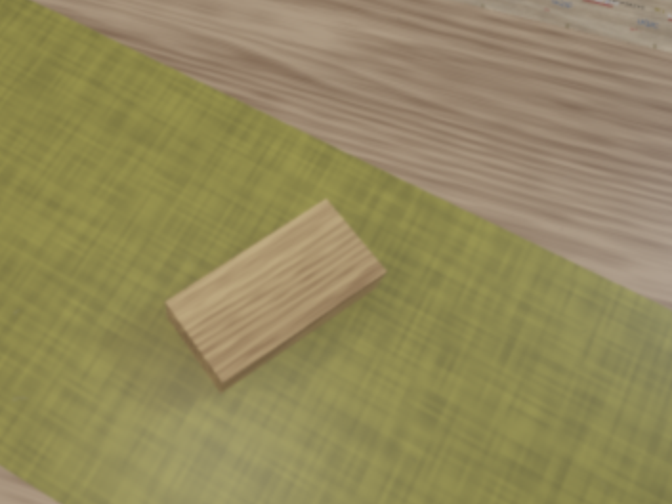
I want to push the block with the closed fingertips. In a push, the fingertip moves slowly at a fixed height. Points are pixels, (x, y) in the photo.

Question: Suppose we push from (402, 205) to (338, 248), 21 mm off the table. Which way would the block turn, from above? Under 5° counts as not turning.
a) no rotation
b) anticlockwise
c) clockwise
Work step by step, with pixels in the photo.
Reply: In the photo, it goes mostly left.
The center of mass is at (274, 294). Projected to the push's height, it's at (275, 290).
The push's line passes through the center of mass.
Pushing left, through the center of mass, slides it with almost no turn.
Answer: a
